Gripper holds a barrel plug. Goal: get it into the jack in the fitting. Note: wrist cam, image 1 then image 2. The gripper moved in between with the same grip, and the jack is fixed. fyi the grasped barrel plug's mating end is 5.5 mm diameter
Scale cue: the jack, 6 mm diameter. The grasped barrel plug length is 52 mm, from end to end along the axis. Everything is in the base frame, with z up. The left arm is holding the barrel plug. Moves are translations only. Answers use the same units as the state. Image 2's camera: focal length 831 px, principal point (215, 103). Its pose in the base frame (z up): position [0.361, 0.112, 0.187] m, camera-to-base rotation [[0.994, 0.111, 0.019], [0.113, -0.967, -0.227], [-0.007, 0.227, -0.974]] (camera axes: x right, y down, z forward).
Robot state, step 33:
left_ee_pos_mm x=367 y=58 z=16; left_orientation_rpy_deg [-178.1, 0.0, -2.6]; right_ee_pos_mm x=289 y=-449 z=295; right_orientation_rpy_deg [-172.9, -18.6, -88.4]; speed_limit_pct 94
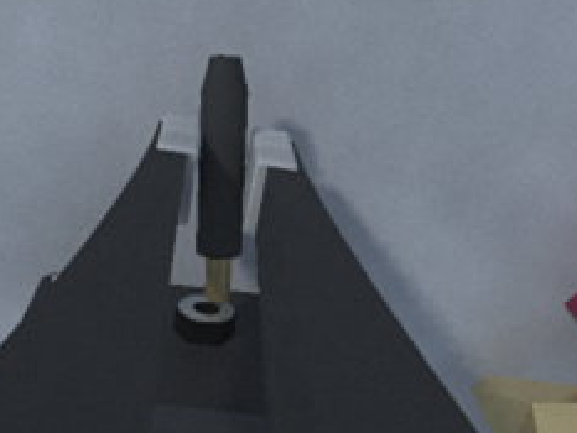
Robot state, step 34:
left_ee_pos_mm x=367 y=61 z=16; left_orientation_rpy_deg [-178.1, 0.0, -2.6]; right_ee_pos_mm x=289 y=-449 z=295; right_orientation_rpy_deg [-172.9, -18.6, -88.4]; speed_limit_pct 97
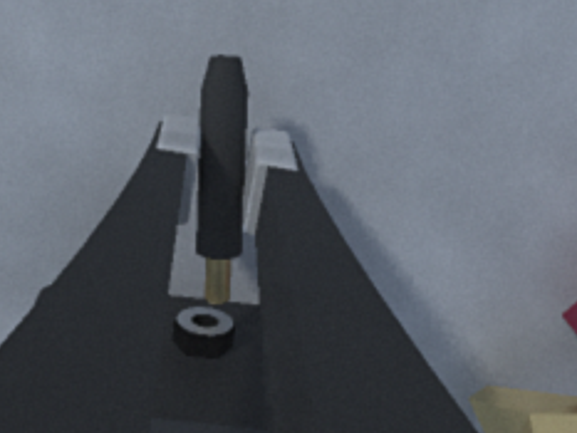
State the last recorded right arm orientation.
[-172.9, -18.6, -88.4]
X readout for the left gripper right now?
367 mm
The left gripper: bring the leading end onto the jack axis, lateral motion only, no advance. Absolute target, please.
x=365 y=61 z=19
